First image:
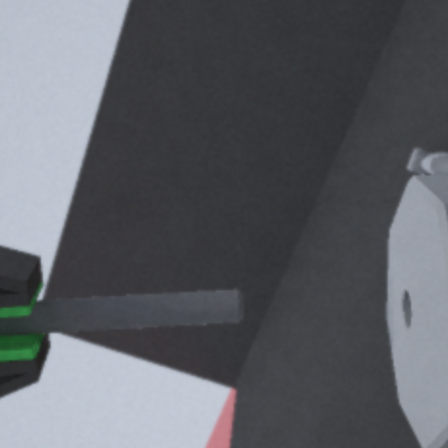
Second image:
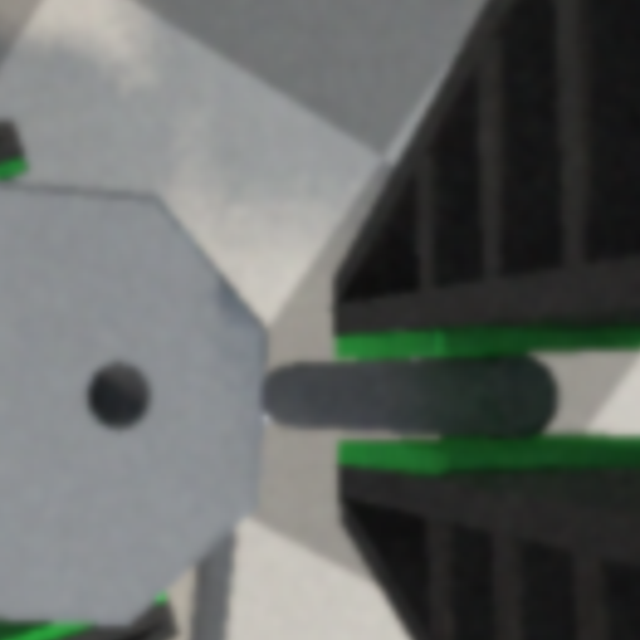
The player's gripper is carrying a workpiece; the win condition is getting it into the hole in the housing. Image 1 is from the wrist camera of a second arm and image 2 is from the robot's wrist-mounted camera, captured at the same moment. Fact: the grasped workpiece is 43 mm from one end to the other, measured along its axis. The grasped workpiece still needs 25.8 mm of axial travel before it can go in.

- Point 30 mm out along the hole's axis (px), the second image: x=218, y=396
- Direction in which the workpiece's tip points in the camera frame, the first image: [0.99, -0.06, 0.15]
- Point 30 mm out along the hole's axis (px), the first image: x=218, y=320
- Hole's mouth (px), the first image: x=406, y=309
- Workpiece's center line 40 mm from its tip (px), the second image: x=504, y=396
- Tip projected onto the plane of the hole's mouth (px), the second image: x=194, y=395
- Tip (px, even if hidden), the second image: x=288, y=395
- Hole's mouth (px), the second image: x=119, y=395
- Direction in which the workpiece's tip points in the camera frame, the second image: [-0.17, 0.02, 0.99]
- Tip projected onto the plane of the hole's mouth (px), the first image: x=395, y=296
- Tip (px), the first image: x=242, y=305
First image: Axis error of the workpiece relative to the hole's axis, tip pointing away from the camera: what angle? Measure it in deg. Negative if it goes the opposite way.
0
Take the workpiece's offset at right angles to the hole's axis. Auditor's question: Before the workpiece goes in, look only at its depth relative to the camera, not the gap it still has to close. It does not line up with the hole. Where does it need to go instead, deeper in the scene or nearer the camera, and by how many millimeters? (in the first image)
Nearer the camera, 7 mm
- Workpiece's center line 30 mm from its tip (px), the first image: x=53, y=316
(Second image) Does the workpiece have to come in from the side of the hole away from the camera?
Yes
